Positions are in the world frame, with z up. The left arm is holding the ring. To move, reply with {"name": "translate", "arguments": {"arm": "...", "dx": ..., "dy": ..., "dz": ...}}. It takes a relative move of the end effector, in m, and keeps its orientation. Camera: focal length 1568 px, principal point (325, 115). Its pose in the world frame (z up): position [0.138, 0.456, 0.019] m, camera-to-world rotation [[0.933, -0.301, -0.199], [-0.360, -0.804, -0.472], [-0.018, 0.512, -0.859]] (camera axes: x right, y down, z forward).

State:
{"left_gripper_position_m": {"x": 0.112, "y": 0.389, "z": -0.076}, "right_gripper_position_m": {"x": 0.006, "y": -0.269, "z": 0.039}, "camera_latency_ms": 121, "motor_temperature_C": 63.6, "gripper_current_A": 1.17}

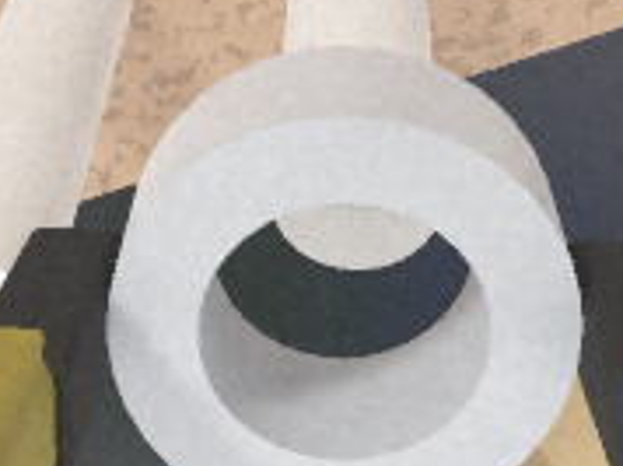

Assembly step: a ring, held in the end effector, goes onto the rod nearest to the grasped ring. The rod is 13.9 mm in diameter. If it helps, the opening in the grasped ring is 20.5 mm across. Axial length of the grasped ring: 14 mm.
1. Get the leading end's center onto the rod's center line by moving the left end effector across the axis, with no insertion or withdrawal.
{"name": "translate", "arguments": {"arm": "left", "dx": 0.001, "dy": 0.000, "dz": 0.000}}
